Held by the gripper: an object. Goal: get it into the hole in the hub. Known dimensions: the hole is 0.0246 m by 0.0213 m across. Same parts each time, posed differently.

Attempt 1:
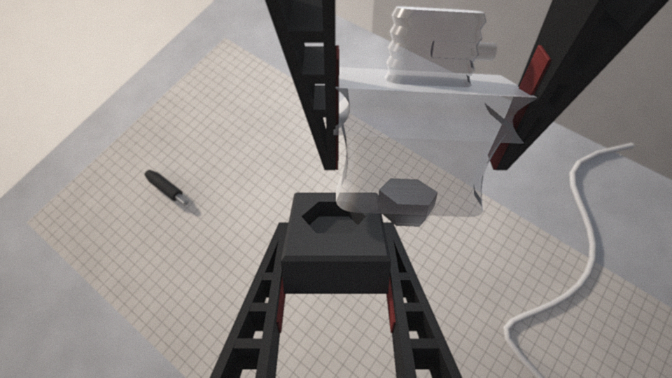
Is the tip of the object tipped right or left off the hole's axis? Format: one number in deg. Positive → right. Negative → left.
-3
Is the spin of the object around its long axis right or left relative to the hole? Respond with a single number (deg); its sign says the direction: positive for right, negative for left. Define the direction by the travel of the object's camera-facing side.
0

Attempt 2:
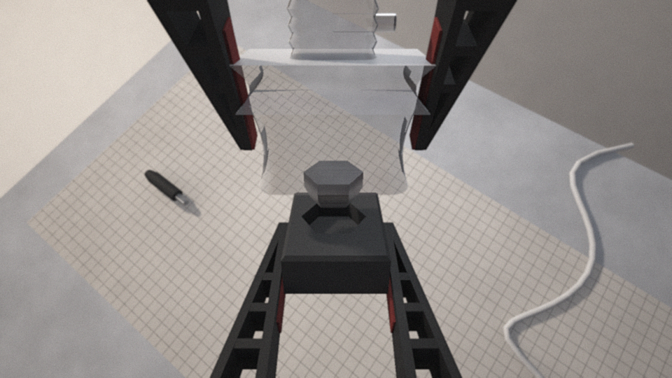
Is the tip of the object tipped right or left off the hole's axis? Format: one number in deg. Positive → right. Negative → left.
0
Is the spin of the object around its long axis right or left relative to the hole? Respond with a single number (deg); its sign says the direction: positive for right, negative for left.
0
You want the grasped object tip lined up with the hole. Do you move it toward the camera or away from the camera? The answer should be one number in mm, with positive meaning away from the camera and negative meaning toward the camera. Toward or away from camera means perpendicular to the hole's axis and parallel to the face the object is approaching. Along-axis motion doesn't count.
0.0

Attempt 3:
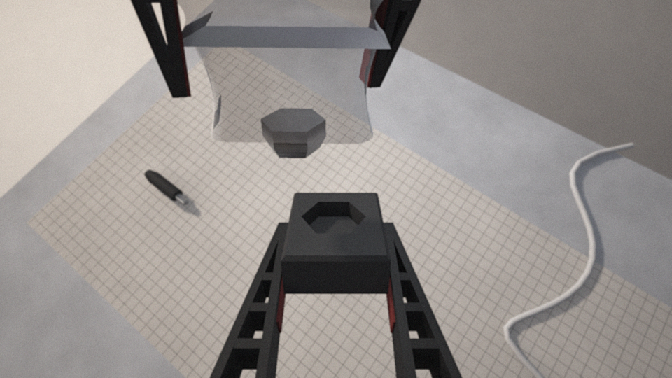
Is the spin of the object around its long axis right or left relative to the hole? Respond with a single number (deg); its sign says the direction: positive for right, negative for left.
-2

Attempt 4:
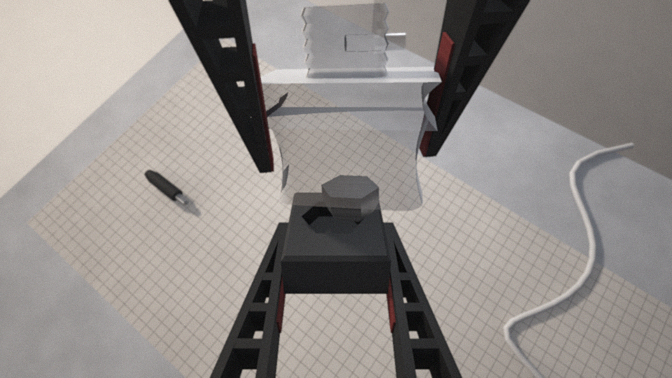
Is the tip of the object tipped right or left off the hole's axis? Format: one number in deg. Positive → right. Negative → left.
3
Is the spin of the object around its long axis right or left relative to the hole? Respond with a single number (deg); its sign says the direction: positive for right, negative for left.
-11
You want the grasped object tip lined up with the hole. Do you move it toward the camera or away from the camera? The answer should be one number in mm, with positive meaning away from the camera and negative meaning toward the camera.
0.2
